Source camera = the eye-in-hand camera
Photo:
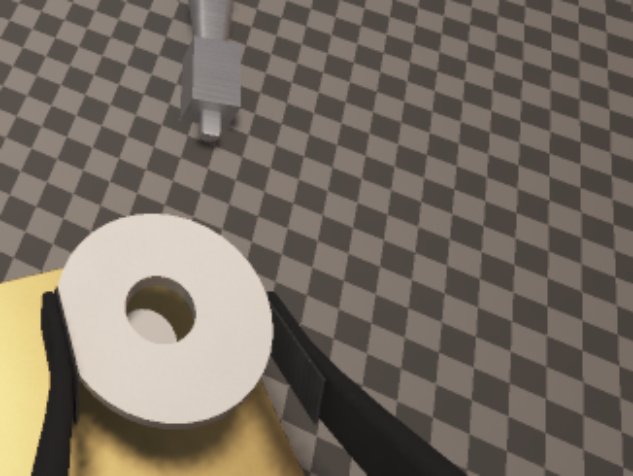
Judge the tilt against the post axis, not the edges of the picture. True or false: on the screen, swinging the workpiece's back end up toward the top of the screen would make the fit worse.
True
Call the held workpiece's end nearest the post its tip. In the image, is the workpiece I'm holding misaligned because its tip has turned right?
Yes
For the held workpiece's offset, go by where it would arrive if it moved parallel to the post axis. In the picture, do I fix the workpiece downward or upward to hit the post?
Fix it downward in the picture.
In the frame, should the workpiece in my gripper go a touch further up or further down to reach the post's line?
down
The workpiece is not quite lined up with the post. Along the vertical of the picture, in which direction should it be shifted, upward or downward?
Downward
